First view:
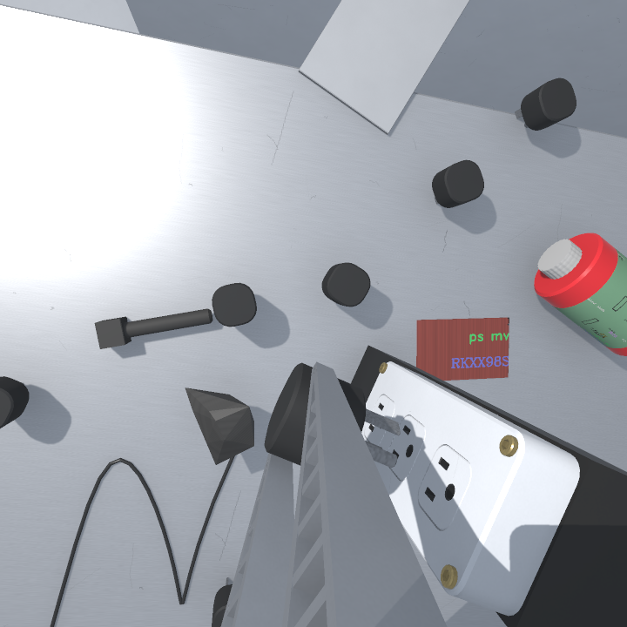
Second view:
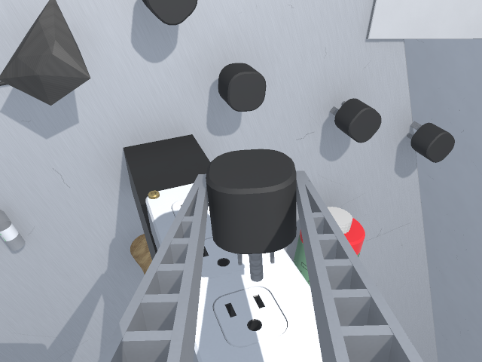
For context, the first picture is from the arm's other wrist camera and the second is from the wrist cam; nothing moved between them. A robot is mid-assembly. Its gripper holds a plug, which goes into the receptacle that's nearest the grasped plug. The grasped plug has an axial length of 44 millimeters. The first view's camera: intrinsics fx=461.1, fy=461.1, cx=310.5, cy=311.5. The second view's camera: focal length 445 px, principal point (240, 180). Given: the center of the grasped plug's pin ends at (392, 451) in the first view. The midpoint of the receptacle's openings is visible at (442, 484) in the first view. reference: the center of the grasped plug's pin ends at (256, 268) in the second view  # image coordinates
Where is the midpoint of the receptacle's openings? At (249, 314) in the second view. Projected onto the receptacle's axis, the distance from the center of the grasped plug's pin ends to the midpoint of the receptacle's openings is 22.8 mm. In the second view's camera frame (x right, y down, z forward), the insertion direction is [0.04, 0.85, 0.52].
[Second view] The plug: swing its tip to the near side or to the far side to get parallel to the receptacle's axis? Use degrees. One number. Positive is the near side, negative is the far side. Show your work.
If it were straight, the plug would be seen about 47° from end-on
It's seen about 50° from end-on
Its tail end leans 50 - 47 = 3° to the far side, so its tip points to the near side
Final answer: -3
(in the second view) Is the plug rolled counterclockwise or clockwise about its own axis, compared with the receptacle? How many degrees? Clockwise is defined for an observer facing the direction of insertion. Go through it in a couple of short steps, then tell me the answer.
Across its tip, its midline runs from (238, 269) to (274, 267)
Matched to the receptacle, that would run from (239, 273) to (273, 263)
So it's rolled about 20° clockwise
Final answer: clockwise, 20°
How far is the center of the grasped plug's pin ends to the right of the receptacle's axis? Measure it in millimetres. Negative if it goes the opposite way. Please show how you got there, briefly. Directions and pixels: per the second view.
Tip at (256, 268), receptacle at (249, 314)
Gap along the axis ≈ 22.8 mm
Pushed straight in, it lands at (257, 309)
Its miss has a component of 8.7 px right
Scale that way ≈ 2.42 px/mm
Offset = 8.7 / 2.42 = 3.6 mm
Final answer: 3.6
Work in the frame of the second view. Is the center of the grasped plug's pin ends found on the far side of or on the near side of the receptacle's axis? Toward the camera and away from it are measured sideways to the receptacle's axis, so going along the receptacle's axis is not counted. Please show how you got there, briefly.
The second view: tip at (256, 268), receptacle at (249, 314)
The first view: tip at (392, 451), receptacle at (442, 484)
Let g be the gap along the axis, d the offset away from the second view's camera, and s the offset to the right in the second view
s ≈ 3.6 mm
In the second view it looks 17.0 mm out along the axis: 0.66 g + 0.75 d - 0.01 s = 17.0
In the first view it looks -4.4 mm across the axis (down is positive): -0.55 d - 0.83 s = -4.4
Solving: g = 22.9 mm, d = 2.6 mm
Final answer: far side
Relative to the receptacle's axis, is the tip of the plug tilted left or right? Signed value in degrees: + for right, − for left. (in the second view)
1
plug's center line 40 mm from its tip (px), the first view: (292, 409)
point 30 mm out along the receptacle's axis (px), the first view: (371, 455)
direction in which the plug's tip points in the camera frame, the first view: [0.91, 0.41, 0.12]
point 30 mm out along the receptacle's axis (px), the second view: (246, 258)
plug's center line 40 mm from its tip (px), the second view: (251, 177)
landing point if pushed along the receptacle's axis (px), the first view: (446, 473)
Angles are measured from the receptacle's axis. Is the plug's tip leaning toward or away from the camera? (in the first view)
It's leaning toward the camera.
